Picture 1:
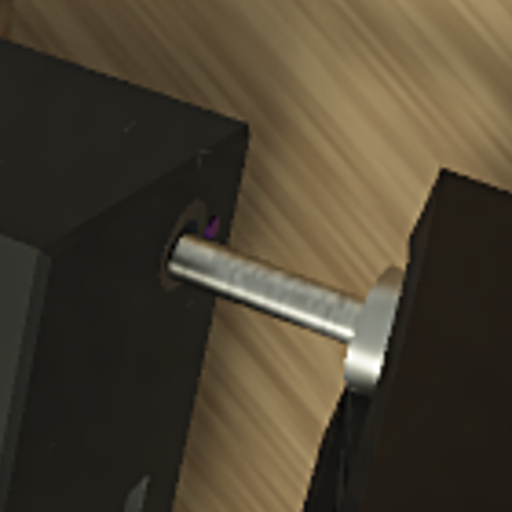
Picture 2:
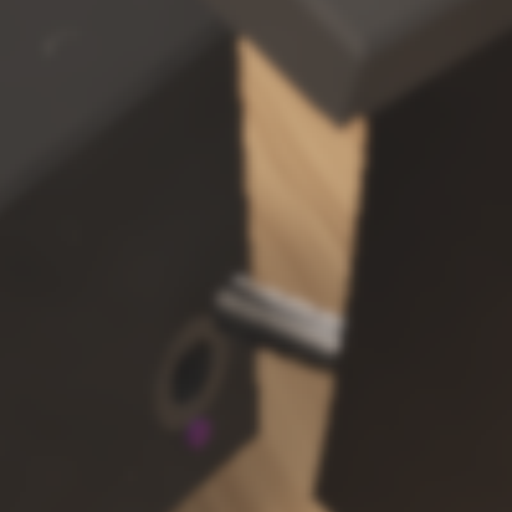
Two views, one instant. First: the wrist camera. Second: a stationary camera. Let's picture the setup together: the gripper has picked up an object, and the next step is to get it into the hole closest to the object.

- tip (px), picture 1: x=174, y=253
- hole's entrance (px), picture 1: x=183, y=245
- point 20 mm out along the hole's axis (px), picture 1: x=395, y=323
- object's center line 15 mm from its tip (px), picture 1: x=338, y=314
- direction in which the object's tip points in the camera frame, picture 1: [-0.92, -0.28, 0.28]
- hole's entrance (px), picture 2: x=191, y=372
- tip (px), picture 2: x=223, y=302
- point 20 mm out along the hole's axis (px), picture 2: x=437, y=477
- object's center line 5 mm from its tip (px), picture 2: x=284, y=327
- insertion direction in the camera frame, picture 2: [-0.82, -0.37, 0.44]
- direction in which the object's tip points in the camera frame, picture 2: [-0.82, -0.37, 0.44]
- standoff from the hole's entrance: 2 mm
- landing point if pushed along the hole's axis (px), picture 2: x=203, y=293
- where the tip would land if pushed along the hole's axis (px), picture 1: x=157, y=247

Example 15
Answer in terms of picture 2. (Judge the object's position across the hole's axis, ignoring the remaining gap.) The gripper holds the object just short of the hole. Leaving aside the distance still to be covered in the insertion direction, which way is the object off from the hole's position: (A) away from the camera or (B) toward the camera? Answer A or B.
B

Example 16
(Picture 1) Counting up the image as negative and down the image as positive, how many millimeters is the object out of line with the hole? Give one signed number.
+1 mm

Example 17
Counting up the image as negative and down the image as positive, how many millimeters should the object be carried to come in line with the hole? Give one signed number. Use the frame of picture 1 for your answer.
-1 mm
